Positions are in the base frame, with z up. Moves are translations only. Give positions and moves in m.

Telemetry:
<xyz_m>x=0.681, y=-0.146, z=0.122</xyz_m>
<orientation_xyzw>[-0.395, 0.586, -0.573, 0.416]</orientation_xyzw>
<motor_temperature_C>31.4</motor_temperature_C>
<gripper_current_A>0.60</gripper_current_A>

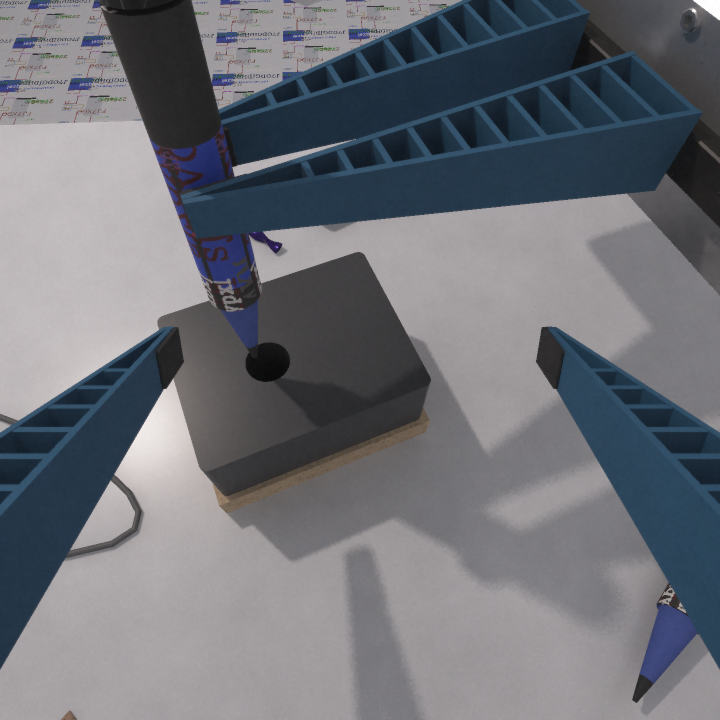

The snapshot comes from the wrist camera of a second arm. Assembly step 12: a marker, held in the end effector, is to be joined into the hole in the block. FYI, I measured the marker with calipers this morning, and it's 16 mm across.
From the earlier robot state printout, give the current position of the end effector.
x=0.681, y=-0.146, z=0.122
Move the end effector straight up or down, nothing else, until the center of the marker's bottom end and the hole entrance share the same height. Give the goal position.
x=0.681, y=-0.146, z=0.112
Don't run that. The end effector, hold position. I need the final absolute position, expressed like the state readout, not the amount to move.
x=0.681, y=-0.146, z=0.122
